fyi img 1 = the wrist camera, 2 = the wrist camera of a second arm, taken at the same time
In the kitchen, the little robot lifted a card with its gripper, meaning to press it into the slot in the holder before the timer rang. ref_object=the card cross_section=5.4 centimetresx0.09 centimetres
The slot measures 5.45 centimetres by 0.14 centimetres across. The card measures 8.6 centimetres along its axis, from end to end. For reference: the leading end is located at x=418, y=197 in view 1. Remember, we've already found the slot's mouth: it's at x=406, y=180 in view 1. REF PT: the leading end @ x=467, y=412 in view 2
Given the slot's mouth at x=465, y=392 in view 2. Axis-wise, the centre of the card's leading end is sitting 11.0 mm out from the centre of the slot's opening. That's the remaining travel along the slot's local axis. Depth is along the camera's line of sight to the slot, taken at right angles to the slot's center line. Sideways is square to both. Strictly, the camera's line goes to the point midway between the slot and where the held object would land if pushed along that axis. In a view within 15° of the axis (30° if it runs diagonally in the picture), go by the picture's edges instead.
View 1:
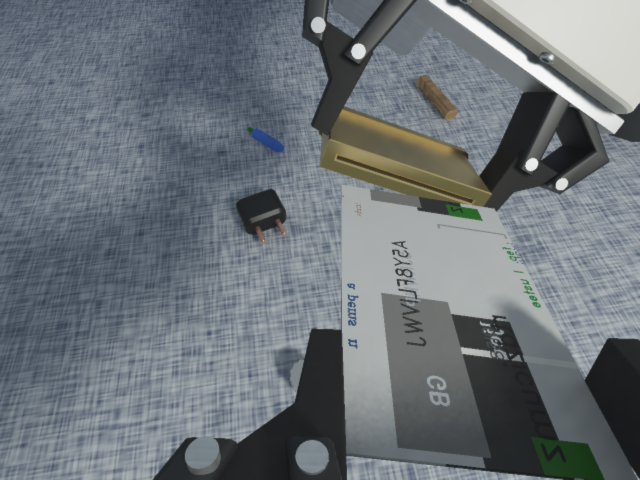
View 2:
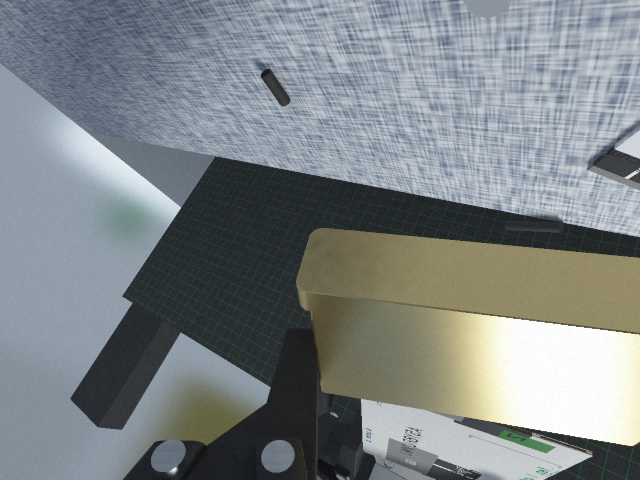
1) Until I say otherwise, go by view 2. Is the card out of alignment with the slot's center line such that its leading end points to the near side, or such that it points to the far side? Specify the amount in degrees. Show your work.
Leading end at x=467, y=412
50 mm back along its center line: x=438, y=456
If it were straight, that would be at x=436, y=468
The difference has a component of 11.4 px to the far side
At about 2.94 px/mm, that's 11.4 / 2.94 = 3.9 mm
Its rear end leans asin(3.9 / 50) = 4° that way, so its leading end points to the near side
So: Near side, 4 degrees

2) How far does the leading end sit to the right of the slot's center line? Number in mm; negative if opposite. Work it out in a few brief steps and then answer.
Leading end at x=467, y=412, slot at x=465, y=392
Gap along the axis ≈ 11.0 mm
Pushed straight in, it lands at x=477, y=394
Its miss has a component of 11.4 px right
Scale that way ≈ 5.05 px/mm
Offset = 11.4 / 5.05 = 2.3 mm
So: 2.3

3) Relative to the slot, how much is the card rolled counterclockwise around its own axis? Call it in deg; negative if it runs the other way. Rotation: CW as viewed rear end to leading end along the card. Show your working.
Across its leading end, its midline runs from x=365, y=379 to x=586, y=451
Matched to the slot, that would run from x=362, y=395 to x=583, y=431
So it's rolled about 9° counterclockwise
So: 9

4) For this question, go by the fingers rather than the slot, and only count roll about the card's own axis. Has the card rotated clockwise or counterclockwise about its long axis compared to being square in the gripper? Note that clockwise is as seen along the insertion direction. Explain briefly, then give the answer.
Across its leading end, its midline runs from x=365, y=379 to x=586, y=451
Square in the fingers, that would run from x=370, y=367 to x=585, y=467
So it's rolled about 8° clockwise
So: Clockwise
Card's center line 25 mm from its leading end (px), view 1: x=431, y=244
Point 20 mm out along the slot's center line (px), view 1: x=416, y=208
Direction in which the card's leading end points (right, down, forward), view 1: [0.04, -0.64, 0.77]
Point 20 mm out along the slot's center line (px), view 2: x=449, y=424
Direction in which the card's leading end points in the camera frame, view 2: [-0.09, -0.64, -0.76]
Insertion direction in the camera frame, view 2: [-0.06, -0.70, -0.72]
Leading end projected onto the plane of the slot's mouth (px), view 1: x=413, y=183

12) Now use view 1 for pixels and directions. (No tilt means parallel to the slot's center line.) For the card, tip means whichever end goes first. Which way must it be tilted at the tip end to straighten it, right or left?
left

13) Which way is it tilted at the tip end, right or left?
right
